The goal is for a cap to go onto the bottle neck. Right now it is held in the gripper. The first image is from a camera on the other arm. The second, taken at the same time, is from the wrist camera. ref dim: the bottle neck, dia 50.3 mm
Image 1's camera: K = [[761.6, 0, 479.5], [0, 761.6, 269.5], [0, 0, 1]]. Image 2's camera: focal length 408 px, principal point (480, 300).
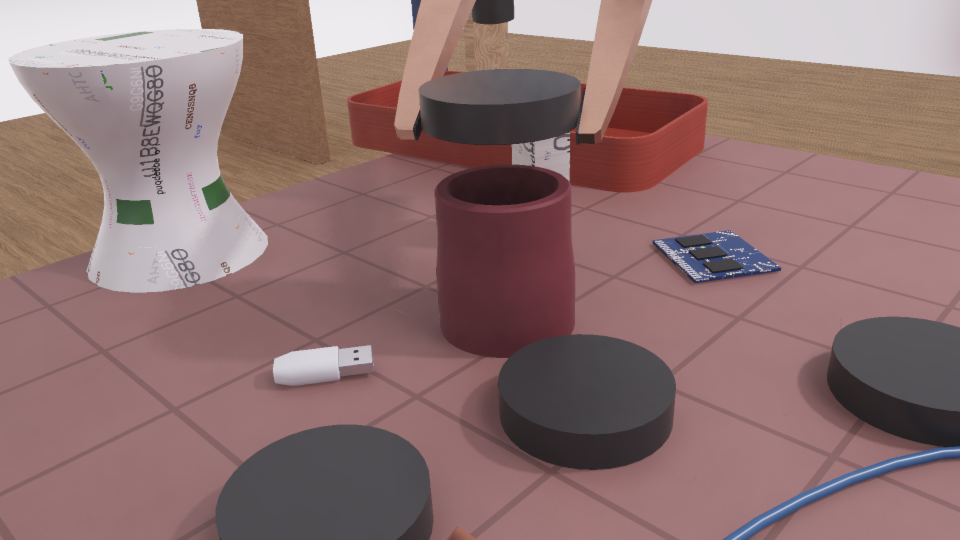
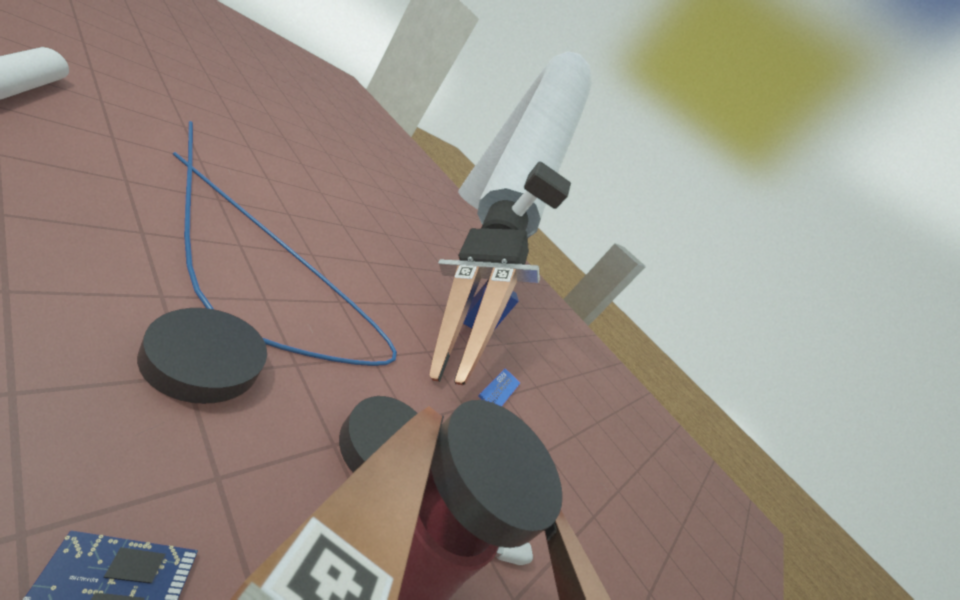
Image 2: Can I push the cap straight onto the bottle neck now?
Yes. It's lined up and straight, so push it straight on.
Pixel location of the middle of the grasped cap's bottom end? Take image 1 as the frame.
(500, 122)
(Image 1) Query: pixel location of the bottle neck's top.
(502, 185)
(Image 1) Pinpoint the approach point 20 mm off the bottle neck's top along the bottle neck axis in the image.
(500, 131)
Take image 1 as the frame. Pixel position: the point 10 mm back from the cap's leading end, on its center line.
(499, 94)
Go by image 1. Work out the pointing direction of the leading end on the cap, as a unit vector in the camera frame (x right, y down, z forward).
[0.04, 0.90, 0.43]
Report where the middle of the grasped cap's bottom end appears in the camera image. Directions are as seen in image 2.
(488, 475)
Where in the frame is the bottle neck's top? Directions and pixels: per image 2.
(456, 505)
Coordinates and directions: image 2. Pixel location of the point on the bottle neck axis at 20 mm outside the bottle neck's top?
(483, 480)
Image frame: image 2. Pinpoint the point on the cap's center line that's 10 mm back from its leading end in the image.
(502, 462)
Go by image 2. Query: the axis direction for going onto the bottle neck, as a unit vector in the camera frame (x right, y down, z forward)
[-0.57, 0.72, 0.40]
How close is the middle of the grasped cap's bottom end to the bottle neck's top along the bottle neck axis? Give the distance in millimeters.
23 mm
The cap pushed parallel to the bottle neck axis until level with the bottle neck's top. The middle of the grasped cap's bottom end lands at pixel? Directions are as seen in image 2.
(456, 505)
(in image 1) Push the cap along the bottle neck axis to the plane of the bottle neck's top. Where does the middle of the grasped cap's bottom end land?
(502, 185)
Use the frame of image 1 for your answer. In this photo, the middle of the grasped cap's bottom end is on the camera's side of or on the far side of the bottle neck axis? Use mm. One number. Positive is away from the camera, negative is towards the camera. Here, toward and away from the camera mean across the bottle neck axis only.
0
